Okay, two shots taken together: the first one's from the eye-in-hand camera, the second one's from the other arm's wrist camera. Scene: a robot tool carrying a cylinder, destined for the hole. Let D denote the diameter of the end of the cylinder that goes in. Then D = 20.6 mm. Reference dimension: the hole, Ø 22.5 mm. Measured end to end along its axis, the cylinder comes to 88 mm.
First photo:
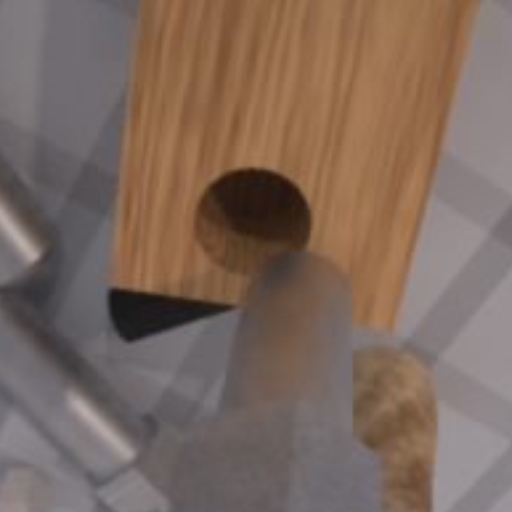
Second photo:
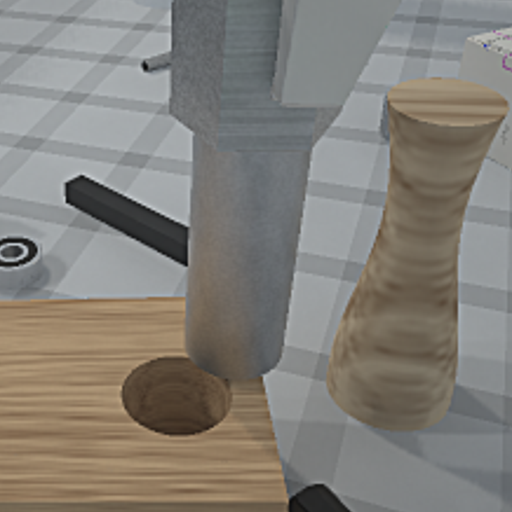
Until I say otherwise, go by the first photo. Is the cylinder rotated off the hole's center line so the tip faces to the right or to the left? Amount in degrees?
right, 3.1°
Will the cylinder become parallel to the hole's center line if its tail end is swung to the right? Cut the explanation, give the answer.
yes
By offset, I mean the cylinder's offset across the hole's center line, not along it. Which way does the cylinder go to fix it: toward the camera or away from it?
Toward the camera, 13.7 mm.
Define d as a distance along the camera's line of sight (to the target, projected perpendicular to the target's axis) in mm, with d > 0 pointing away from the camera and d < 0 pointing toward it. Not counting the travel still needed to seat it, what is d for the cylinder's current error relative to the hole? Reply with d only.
13.7
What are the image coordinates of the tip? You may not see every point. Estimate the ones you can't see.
[299, 293]
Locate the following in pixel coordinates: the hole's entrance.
[252, 223]
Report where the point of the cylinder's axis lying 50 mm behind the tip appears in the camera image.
[281, 446]
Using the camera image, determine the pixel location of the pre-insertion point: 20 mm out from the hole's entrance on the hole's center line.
[246, 265]
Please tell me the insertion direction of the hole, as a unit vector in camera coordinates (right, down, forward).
[-0.01, -0.56, 0.83]
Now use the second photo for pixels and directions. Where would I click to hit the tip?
[232, 350]
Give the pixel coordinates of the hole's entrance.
[176, 394]
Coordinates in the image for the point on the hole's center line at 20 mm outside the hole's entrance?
[177, 319]
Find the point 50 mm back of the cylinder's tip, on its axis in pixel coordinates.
[251, 151]
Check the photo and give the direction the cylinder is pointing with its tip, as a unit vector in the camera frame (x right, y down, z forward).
[0.05, 0.80, 0.60]
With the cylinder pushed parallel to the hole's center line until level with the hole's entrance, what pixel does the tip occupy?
[231, 355]
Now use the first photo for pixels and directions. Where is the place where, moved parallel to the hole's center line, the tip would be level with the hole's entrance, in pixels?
[299, 291]
